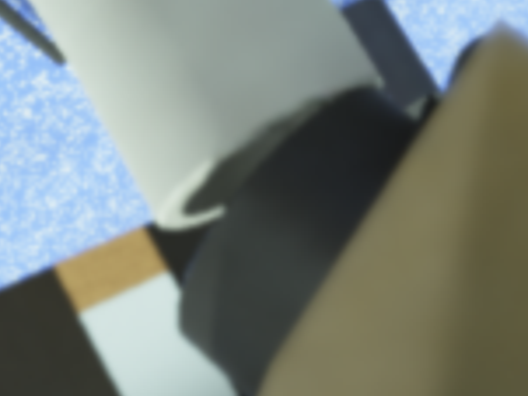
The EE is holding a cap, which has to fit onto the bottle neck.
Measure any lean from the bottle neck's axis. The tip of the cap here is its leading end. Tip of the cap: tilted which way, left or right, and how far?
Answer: 18° to the left
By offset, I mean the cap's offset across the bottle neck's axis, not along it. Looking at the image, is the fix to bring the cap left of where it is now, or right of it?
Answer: The fix is to bring it right.
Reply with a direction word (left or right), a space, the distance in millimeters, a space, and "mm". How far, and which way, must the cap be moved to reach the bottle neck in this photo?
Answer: right 1.5 mm
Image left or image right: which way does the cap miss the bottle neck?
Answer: Image left
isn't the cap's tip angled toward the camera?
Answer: no
